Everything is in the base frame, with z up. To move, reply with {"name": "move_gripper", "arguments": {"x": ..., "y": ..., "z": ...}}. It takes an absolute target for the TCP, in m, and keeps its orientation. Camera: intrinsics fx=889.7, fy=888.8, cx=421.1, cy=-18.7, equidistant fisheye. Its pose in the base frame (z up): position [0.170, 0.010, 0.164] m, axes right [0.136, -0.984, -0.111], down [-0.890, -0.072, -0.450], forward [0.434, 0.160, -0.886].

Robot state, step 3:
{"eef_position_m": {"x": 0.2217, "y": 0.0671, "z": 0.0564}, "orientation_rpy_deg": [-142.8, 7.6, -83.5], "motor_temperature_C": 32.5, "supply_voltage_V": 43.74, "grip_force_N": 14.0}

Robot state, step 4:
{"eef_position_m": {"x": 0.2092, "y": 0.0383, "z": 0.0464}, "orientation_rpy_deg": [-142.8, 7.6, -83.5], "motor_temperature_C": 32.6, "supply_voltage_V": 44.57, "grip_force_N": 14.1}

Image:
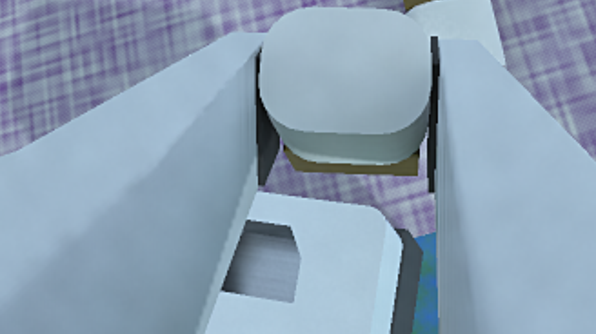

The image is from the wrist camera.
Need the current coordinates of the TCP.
{"x": 0.2092, "y": 0.0383, "z": 0.0464}
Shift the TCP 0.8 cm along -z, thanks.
{"name": "move_gripper", "arguments": {"x": 0.2092, "y": 0.0383, "z": 0.0384}}
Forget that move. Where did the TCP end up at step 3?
{"x": 0.2217, "y": 0.0671, "z": 0.0564}
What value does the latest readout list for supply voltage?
44.57 V
